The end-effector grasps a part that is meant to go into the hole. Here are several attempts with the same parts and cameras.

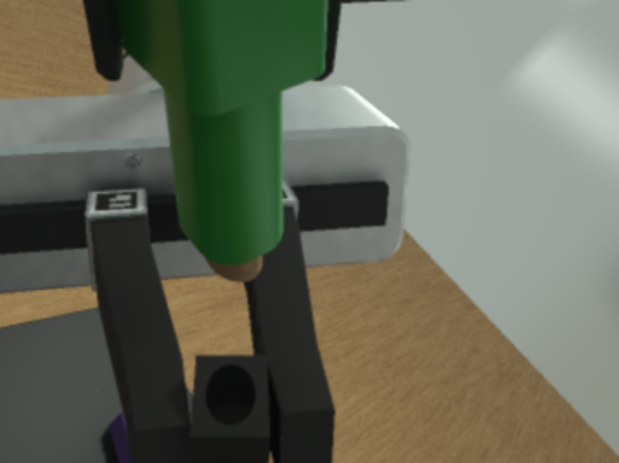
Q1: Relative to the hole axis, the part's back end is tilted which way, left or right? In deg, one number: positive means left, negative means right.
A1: 2
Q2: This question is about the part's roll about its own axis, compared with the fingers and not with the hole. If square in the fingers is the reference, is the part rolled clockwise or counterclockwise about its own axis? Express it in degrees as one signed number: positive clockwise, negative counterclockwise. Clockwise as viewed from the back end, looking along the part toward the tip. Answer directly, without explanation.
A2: -32
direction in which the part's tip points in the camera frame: [0.04, 0.81, 0.58]
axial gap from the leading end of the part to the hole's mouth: 26.7 mm

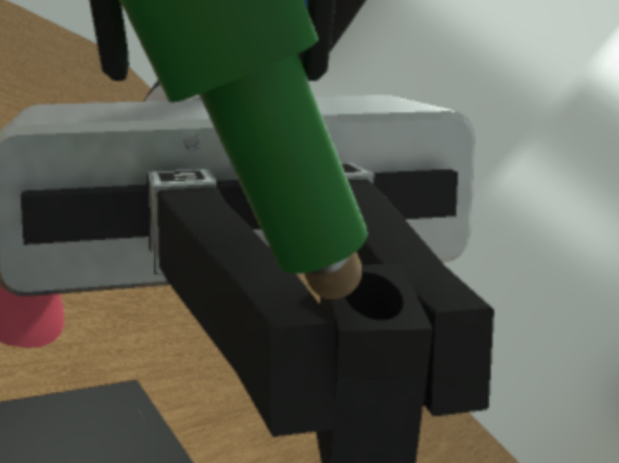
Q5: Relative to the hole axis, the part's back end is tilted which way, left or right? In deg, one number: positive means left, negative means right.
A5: 22
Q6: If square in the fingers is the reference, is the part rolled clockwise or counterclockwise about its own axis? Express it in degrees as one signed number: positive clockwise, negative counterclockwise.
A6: -2
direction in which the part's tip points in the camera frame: [0.38, 0.86, 0.34]
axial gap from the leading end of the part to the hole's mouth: 3.9 mm

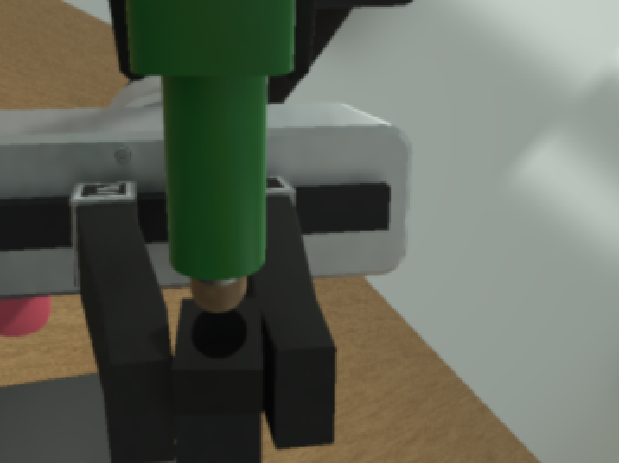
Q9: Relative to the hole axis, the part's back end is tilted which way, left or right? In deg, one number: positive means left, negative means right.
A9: 0
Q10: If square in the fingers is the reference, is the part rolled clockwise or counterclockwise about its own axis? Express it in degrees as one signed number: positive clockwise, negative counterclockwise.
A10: 0
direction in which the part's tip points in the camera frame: [0.00, 0.93, 0.38]
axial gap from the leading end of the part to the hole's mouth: 8.1 mm

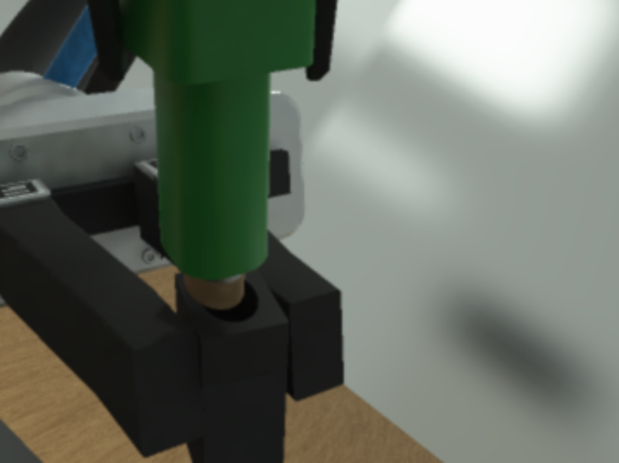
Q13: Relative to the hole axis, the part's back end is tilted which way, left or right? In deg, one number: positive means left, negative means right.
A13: 0
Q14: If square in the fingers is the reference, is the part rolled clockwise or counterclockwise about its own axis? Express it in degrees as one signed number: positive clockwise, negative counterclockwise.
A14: -26
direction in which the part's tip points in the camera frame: [-0.01, 0.92, 0.40]
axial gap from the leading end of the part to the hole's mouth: 1.9 mm

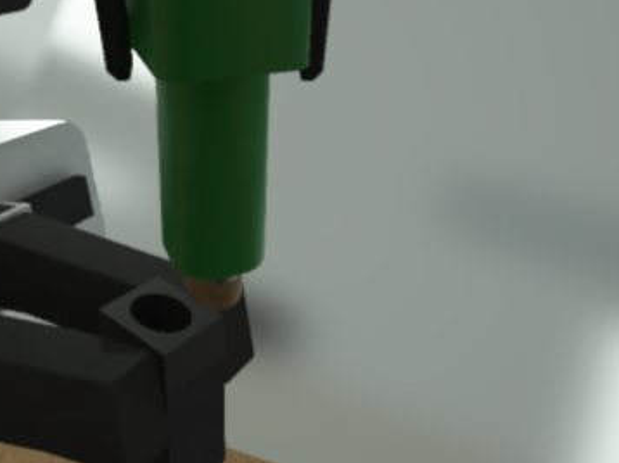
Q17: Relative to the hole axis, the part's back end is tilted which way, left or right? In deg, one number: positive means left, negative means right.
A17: -1
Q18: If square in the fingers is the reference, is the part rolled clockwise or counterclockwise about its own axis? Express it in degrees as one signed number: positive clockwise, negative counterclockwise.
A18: -20
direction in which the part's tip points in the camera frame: [-0.01, 0.92, 0.39]
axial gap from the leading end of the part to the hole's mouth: 11.1 mm

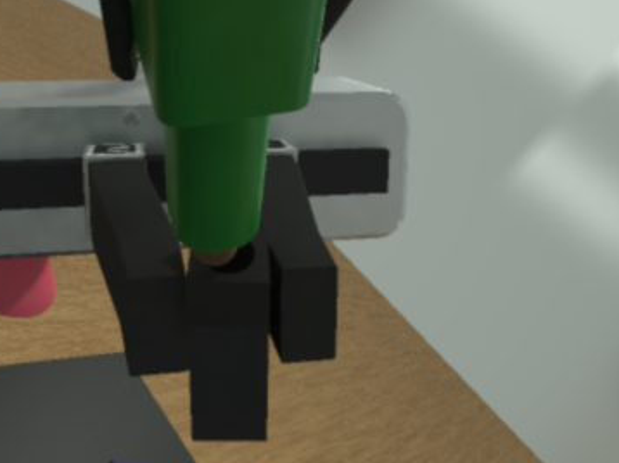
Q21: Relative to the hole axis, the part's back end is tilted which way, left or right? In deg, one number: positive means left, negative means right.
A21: -2
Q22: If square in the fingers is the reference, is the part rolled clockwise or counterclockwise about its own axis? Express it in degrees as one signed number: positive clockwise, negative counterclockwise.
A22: -15
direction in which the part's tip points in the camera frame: [-0.05, 0.73, 0.68]
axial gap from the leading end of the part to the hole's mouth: 2.3 mm

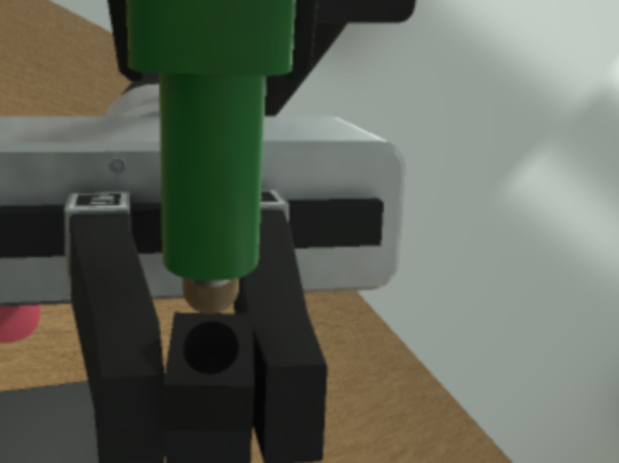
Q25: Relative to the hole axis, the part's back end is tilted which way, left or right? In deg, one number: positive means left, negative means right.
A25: 0
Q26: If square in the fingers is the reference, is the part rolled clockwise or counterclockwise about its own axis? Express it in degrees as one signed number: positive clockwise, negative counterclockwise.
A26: 0
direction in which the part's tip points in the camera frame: [-0.03, 0.93, 0.36]
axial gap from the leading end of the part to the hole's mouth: 10.8 mm

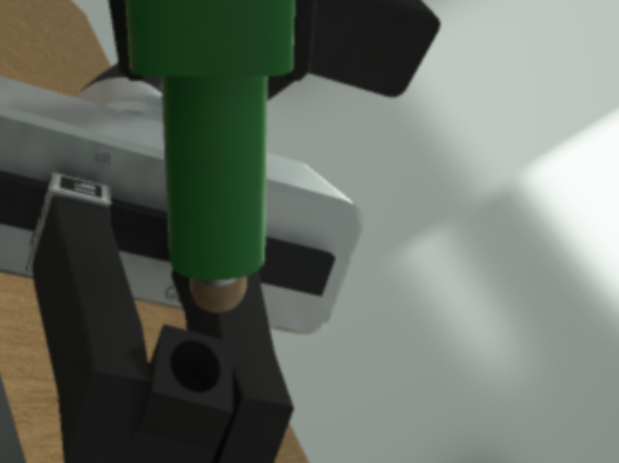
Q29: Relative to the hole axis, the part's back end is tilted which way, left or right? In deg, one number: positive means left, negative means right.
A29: 18
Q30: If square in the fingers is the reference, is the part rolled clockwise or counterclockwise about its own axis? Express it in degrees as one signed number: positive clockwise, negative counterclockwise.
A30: 0
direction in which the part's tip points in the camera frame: [0.00, 0.93, 0.38]
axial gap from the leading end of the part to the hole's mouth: 19.3 mm
